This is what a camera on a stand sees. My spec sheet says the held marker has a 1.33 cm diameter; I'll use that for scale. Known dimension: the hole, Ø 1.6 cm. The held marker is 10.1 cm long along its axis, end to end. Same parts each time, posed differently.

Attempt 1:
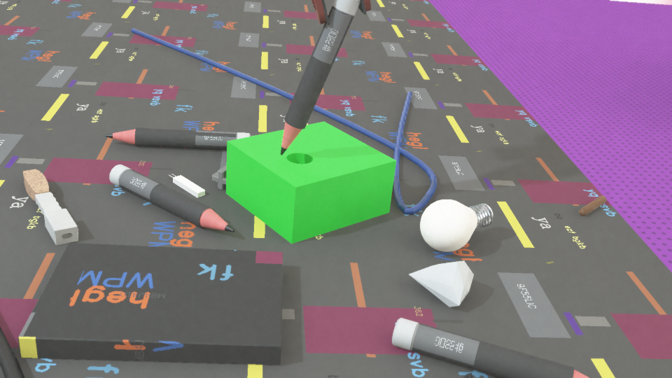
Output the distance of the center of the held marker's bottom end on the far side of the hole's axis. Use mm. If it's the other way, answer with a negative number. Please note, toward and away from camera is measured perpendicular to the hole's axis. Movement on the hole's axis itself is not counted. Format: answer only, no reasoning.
-1.7
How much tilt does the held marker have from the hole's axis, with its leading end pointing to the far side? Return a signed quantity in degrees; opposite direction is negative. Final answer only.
-2
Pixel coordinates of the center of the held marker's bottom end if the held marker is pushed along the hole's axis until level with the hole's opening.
(281, 158)

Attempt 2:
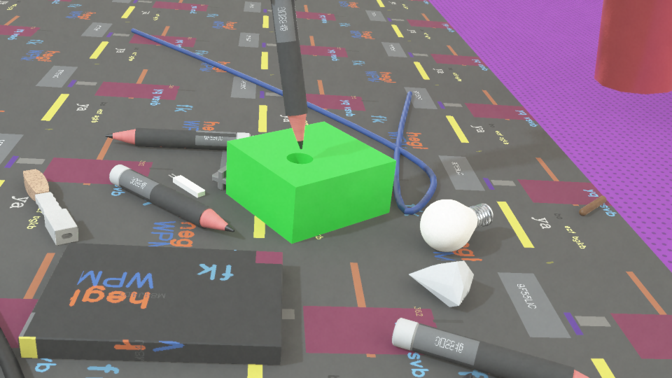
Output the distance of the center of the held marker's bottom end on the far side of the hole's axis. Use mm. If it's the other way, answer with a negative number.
-2.7
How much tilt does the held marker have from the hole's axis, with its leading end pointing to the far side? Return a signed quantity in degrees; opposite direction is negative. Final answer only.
-11
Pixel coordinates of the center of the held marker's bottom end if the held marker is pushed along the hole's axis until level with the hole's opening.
(300, 160)

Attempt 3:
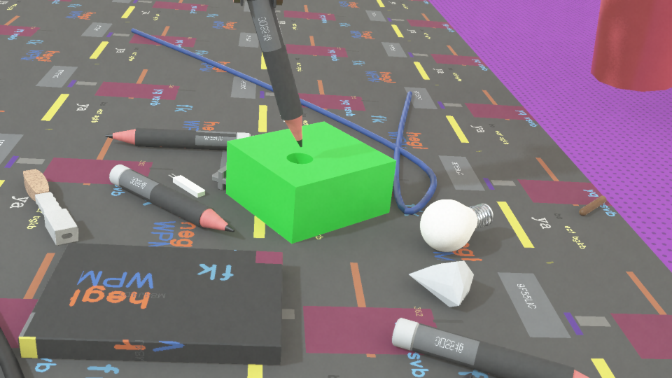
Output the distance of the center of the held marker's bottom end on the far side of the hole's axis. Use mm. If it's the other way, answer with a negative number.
-2.0
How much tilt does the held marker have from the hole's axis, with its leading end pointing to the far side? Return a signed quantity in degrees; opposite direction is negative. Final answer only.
4
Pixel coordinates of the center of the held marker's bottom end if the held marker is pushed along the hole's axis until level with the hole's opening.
(300, 159)

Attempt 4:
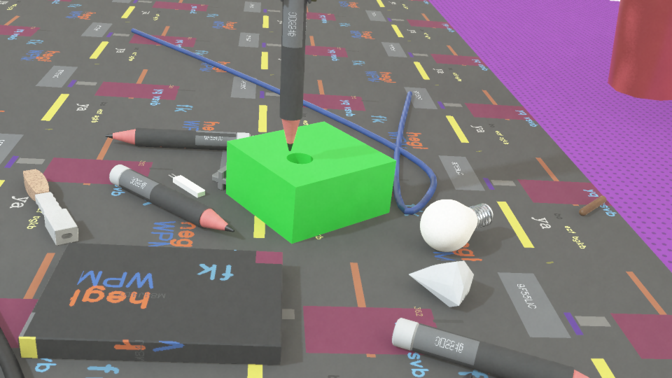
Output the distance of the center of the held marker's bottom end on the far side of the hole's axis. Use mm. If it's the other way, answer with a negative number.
-5.1
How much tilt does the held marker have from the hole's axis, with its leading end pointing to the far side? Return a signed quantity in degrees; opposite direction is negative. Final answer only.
-2
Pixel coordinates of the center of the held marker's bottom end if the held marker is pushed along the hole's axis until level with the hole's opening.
(289, 161)

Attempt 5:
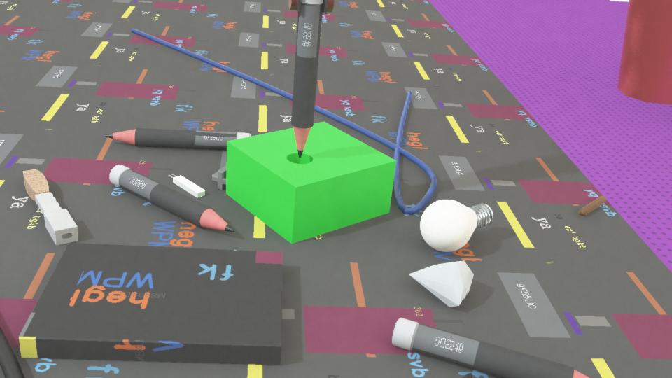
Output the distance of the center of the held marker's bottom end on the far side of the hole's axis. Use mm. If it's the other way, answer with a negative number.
0.0
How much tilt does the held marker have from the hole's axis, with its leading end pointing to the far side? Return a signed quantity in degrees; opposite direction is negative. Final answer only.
0
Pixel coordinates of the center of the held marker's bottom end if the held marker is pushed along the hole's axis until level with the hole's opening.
(299, 158)

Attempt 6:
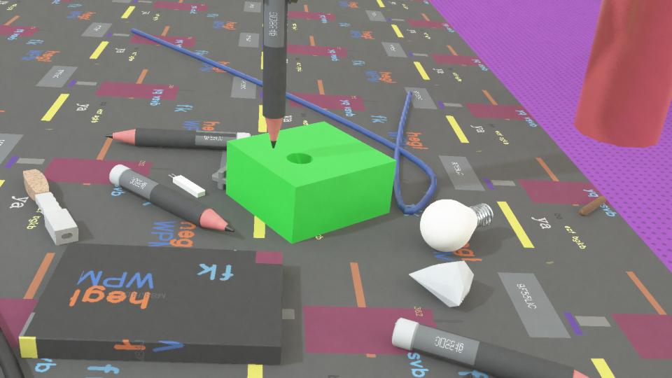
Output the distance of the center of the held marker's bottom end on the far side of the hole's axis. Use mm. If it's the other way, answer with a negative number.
-2.7
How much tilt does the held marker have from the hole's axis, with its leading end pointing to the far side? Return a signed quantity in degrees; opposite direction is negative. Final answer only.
2
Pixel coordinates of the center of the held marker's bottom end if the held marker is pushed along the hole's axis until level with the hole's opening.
(272, 158)

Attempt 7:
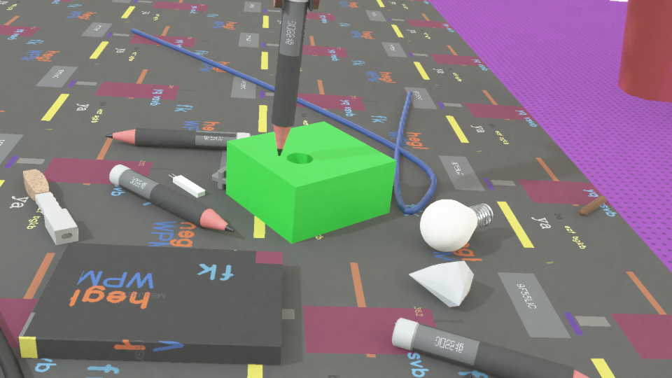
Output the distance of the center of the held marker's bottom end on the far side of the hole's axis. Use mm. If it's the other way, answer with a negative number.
-5.4
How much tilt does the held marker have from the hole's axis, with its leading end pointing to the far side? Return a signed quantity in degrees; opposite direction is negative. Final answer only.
1
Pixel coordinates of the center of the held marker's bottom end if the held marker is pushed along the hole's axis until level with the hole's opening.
(278, 160)

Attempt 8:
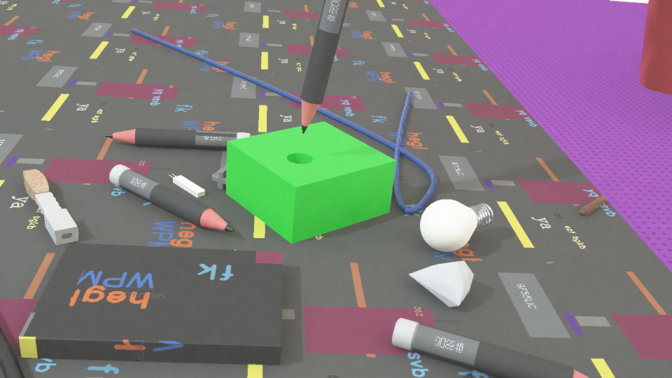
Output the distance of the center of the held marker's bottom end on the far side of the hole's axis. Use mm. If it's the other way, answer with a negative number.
-0.1
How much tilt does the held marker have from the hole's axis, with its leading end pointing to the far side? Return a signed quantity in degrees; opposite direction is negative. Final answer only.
-1
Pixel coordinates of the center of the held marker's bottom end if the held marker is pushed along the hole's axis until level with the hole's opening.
(301, 158)
